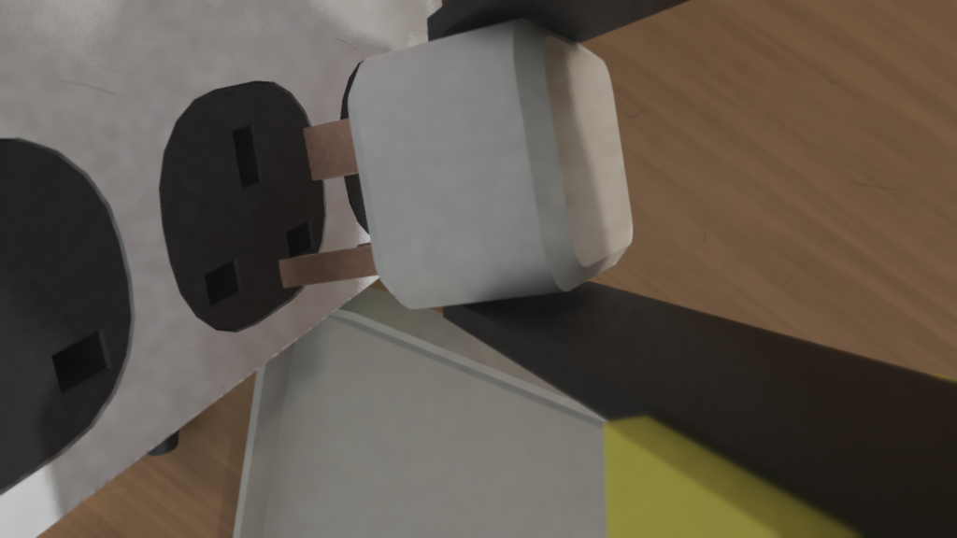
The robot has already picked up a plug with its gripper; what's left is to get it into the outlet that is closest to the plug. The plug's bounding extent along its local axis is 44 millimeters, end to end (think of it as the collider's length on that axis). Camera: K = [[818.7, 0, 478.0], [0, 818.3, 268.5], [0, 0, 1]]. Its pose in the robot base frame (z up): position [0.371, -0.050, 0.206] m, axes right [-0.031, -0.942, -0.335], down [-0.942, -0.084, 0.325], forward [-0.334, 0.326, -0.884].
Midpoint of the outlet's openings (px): [255, 204]
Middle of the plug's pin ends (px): [321, 202]
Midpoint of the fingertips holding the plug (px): [511, 167]
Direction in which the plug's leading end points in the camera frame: [-0.92, 0.12, 0.38]
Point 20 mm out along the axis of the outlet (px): [367, 205]
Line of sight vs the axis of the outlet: 55 degrees
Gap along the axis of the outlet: 11.3 mm
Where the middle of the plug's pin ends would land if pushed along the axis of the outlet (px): [259, 201]
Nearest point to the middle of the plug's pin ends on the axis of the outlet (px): [317, 205]
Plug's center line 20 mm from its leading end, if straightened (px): [439, 204]
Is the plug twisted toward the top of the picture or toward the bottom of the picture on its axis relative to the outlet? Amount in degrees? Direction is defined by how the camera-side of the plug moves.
12 degrees up
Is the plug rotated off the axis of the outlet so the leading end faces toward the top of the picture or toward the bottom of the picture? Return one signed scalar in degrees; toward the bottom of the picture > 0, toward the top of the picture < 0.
+10
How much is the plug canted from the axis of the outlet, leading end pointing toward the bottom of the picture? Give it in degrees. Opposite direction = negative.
+10
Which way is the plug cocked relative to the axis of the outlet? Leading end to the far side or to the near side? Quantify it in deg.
2 degrees to the far side
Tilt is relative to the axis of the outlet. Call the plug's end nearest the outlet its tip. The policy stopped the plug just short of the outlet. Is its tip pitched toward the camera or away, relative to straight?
Its tip is pitched away from the camera.
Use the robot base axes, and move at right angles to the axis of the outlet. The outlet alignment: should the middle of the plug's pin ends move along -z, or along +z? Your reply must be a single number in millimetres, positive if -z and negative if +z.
-1.1
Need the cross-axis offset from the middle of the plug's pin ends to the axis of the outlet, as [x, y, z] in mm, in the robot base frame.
[-0.1, 0.0, 1.1]
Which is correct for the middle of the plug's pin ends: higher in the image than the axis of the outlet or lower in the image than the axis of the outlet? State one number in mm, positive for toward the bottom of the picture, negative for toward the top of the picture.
-0.4
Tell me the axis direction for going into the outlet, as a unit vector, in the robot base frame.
[-0.05, 1.00, 0.00]
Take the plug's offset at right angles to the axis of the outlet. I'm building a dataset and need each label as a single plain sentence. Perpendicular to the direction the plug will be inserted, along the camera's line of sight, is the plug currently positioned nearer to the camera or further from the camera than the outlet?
It is positioned further from the camera.
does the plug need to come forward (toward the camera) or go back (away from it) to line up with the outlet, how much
forward, 1.0 mm
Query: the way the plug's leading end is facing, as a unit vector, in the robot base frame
[-0.22, 0.98, 0.01]
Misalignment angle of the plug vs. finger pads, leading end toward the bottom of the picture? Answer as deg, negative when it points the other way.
+7
